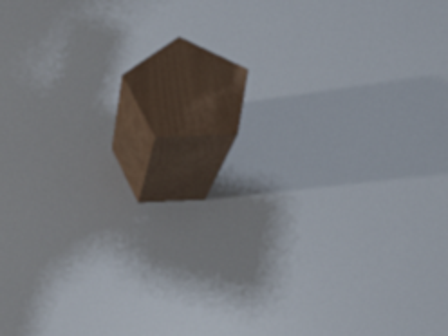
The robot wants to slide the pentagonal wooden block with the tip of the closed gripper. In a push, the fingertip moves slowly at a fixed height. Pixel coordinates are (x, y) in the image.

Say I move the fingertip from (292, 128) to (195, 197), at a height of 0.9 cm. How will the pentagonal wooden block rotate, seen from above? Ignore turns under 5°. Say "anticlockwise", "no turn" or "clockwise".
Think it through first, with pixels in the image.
In the image, it goes mostly left.
The center of mass is at (175, 128). Projected to the push's height, it's at (169, 148).
The push's line passes below the center of mass.
Pushing left, below the center of mass, turns it clockwise.
Answer: clockwise
